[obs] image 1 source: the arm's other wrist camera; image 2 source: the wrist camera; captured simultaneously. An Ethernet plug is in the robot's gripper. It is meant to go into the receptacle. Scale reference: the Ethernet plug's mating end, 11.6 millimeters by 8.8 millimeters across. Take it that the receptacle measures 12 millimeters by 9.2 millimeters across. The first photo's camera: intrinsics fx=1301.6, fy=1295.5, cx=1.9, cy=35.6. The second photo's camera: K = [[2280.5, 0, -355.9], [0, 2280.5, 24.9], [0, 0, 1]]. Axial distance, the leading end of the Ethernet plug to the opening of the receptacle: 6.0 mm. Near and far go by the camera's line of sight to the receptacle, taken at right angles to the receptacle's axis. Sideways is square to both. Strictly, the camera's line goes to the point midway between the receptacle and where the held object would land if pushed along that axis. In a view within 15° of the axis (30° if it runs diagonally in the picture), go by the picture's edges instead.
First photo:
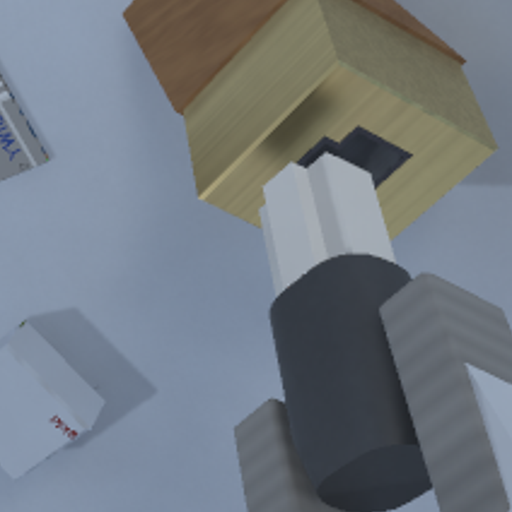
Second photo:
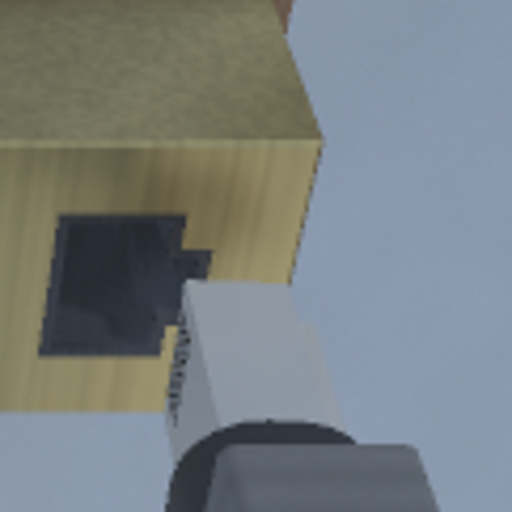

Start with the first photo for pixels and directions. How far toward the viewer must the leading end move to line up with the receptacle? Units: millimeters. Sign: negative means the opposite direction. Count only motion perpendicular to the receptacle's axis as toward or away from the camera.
-5.1
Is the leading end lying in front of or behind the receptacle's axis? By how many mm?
in front, 5.1 mm
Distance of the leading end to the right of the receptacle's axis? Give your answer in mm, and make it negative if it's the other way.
-4.1
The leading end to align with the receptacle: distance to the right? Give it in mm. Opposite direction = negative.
4.1
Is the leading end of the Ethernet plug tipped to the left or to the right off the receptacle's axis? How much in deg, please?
right, 1.5°
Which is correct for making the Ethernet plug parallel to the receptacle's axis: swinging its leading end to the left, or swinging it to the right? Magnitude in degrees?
left, 1.5°
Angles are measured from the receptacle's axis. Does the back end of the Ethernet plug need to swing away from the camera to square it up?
No
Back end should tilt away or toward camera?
toward
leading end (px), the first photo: (313, 189)
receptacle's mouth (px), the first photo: (346, 176)
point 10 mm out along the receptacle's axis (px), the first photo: (365, 235)
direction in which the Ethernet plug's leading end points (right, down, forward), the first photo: [0.00, -0.67, 0.74]
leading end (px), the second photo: (223, 347)
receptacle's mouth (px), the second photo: (110, 287)
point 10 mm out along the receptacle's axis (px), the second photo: (135, 392)
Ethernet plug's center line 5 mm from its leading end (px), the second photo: (236, 397)
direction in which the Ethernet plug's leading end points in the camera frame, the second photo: [0.05, -0.54, 0.84]
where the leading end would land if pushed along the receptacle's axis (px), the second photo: (206, 285)
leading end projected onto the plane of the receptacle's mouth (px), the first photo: (303, 155)
